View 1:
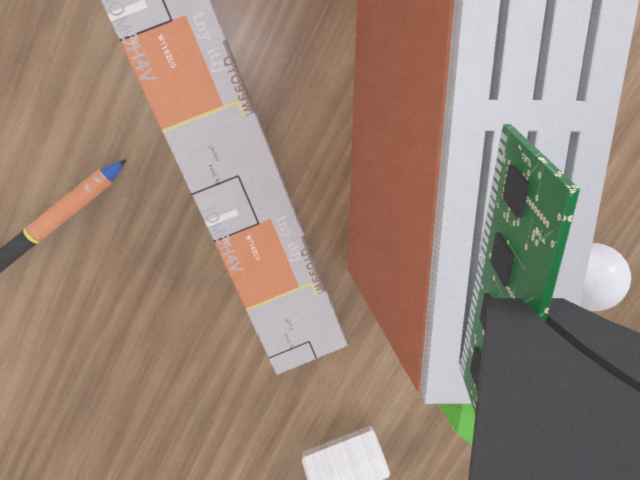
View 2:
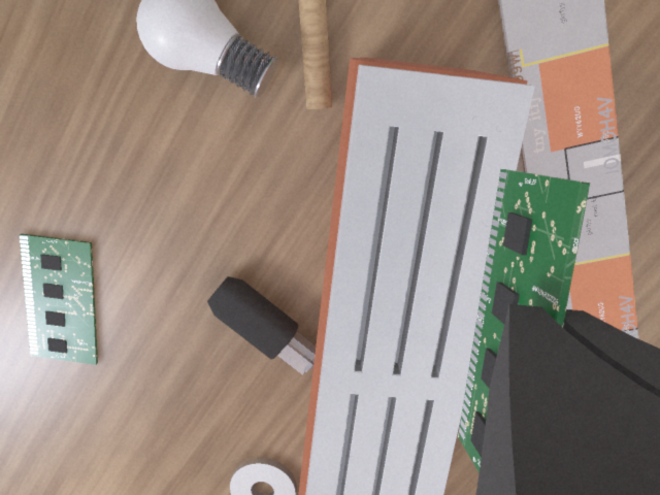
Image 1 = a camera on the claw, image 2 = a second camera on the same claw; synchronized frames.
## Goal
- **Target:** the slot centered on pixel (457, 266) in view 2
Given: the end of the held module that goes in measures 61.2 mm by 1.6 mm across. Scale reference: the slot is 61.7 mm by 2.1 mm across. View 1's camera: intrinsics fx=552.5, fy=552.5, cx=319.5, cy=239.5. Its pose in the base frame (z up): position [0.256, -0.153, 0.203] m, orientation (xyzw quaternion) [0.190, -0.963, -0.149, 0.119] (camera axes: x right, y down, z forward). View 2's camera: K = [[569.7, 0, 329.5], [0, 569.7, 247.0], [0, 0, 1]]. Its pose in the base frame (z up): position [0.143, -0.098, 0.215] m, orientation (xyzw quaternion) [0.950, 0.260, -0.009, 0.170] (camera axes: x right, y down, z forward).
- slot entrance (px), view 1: (475, 257)
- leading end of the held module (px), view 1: (482, 260)
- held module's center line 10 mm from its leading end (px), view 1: (494, 284)
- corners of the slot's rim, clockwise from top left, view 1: (485, 133), (494, 133), (466, 364), (458, 364)
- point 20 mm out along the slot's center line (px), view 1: (503, 291)
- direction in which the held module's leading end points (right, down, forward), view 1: [0.00, -0.47, 0.88]
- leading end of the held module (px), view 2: (481, 309)
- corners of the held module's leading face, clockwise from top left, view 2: (499, 173), (506, 174), (465, 432), (458, 432)
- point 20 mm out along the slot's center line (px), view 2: (481, 301)
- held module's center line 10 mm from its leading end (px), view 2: (498, 323)
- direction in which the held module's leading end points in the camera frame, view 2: [-0.08, -0.20, 0.98]
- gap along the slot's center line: 13.3 mm
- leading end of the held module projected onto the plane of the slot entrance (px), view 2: (465, 285)
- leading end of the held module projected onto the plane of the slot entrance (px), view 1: (465, 239)
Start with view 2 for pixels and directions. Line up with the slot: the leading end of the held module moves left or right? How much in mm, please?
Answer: left, 2.4 mm
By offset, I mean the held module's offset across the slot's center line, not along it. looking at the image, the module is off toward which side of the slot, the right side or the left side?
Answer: the right side
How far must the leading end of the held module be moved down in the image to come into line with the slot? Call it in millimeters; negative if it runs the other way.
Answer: -4.9
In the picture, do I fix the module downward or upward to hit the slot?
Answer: Fix it upward in the picture.
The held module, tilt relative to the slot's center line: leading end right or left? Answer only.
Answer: left
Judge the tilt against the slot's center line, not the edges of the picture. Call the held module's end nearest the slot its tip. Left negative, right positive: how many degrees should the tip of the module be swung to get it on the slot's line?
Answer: 3°
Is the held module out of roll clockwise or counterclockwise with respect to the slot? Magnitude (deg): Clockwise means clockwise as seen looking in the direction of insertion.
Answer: 0°
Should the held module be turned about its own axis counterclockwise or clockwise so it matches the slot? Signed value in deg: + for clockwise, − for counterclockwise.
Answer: 0
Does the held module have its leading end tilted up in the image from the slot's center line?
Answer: no
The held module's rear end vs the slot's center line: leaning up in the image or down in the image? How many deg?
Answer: up, 8°
